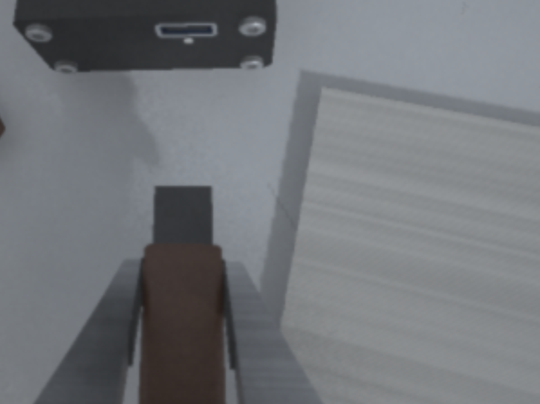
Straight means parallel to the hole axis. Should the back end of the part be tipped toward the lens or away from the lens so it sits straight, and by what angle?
Away from the lens, 6°
